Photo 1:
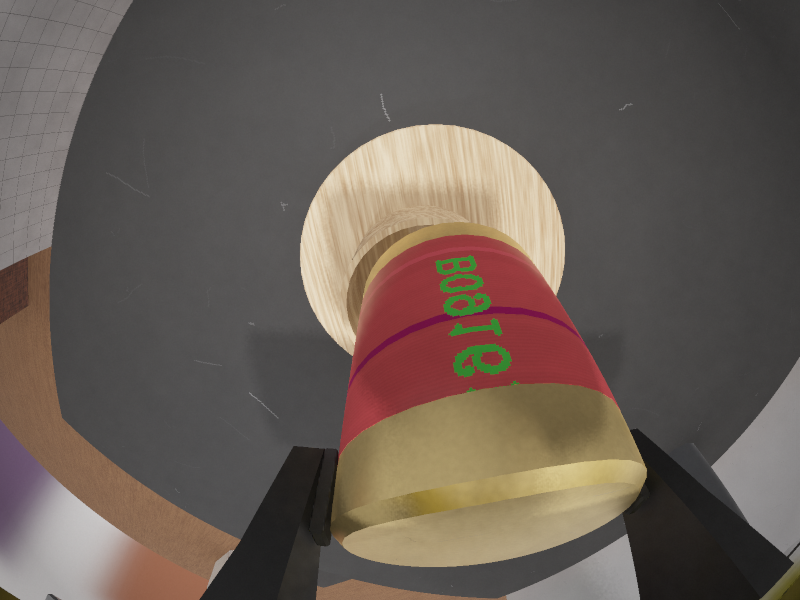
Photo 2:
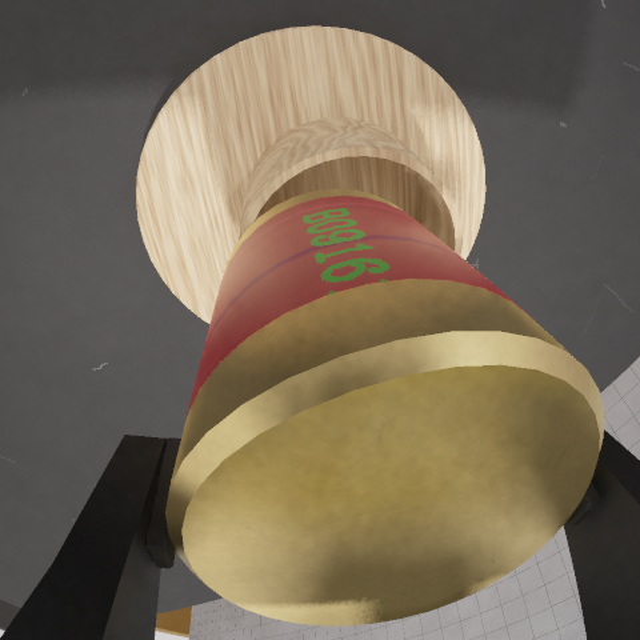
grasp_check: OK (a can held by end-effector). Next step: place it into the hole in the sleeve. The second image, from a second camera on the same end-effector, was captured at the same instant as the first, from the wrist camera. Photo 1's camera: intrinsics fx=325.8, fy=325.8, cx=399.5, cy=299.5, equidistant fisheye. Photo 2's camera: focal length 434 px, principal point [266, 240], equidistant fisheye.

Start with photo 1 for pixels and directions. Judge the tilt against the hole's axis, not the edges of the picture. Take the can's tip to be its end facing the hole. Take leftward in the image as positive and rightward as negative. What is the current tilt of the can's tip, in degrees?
-3.3°
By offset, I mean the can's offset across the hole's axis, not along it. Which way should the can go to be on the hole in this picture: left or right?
left
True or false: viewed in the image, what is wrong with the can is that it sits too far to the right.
True
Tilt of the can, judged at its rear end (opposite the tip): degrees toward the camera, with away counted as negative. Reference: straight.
-10.9°
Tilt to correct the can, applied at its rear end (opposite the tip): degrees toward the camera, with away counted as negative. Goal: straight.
10.9°
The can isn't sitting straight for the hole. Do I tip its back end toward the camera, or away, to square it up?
Toward
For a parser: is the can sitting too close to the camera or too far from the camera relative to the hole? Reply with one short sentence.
It is too close to the camera.
